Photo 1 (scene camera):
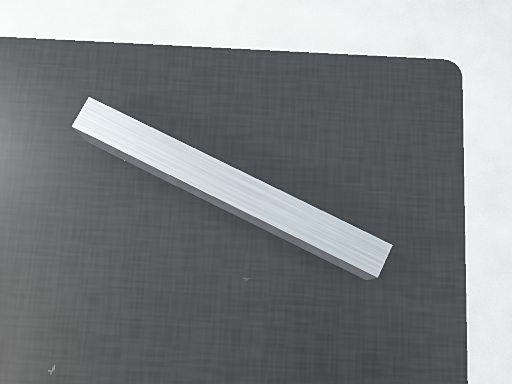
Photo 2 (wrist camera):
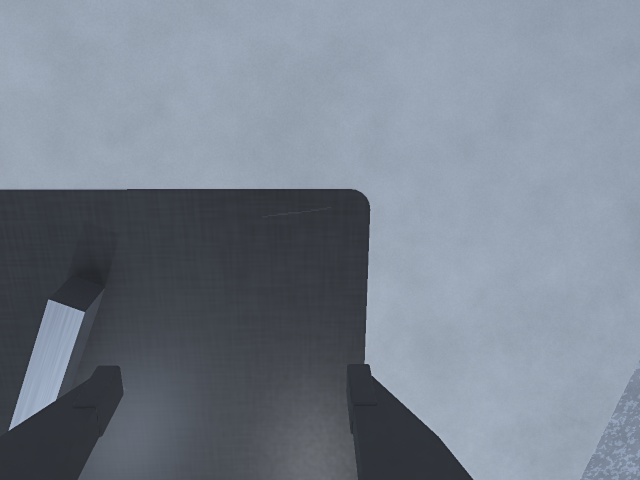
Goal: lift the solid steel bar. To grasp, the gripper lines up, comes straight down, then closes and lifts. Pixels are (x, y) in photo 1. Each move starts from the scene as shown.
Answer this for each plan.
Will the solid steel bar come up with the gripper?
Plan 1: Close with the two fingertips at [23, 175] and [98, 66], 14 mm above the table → No.
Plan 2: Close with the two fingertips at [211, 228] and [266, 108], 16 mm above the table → Yes.
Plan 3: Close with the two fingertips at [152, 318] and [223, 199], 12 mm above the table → No.
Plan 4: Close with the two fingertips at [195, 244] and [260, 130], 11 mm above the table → Yes.
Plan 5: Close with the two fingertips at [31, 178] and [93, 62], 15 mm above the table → No.
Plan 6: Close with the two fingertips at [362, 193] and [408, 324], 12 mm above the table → No.
